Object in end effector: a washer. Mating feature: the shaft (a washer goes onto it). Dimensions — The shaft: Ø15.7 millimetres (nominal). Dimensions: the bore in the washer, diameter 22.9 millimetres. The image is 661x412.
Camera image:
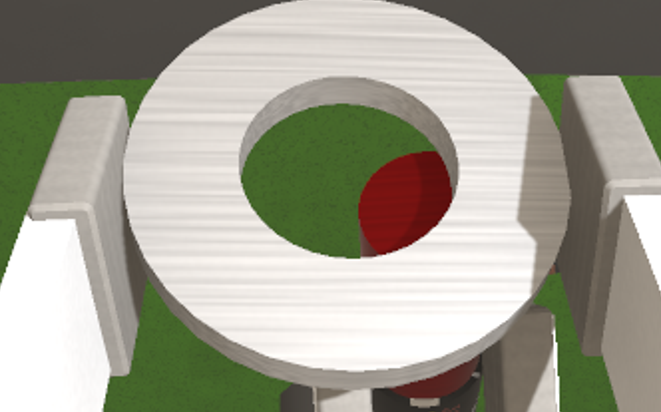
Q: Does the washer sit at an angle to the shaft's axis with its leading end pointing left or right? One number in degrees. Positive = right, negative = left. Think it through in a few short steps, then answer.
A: Leading end at (346, 188)
10 mm back along its center line: (352, 133)
If it were straight, that would be at (342, 132)
The difference has a component of 10.2 px right
At about 10.03 px/mm, that's 10.2 / 10.03 = 1.0 mm
Its tail end leans asin(1.0 / 10) = 6° that way, so its leading end points left
Answer: -6
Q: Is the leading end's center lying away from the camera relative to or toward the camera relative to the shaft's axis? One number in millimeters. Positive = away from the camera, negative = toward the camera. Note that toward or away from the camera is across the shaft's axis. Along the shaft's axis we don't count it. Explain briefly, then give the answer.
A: Leading end at (346, 188), shaft at (429, 209)
Gap along the axis ≈ 3.1 mm
Pushed straight on, it lands at (347, 204)
Its miss has a component of 7.0 px away from the camera
Scale that way ≈ 7.66 px/mm
Offset = 7.0 / 7.66 = 0.9 mm
Answer: 0.9
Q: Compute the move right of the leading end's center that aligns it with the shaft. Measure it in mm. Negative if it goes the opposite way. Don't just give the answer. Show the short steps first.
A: Leading end at (346, 188), shaft at (429, 209)
Gap along the axis ≈ 3.1 mm
Pushed straight on, it lands at (347, 204)
Its miss has a component of 82.2 px left
Scale that way ≈ 9.13 px/mm
Offset = 82.2 / 9.13 = 9.0 mm
Answer: 9.0
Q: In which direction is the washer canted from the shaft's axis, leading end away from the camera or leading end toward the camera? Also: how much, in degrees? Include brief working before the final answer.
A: If it were straight, the washer would be seen about 34° from end-on
It's seen about 33° from end-on
Its tail end leans 34 - 33 = 1° toward the camera, so its leading end points away from the camera
Answer: 1° away
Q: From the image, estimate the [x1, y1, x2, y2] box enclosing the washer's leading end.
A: [128, 26, 559, 388]
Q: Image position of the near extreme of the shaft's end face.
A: (432, 272)
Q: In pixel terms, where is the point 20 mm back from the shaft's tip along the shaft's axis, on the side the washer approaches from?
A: (434, 94)
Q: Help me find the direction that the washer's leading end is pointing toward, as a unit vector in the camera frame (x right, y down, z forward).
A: [-0.08, 0.52, 0.85]
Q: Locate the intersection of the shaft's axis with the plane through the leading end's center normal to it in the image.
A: (430, 193)
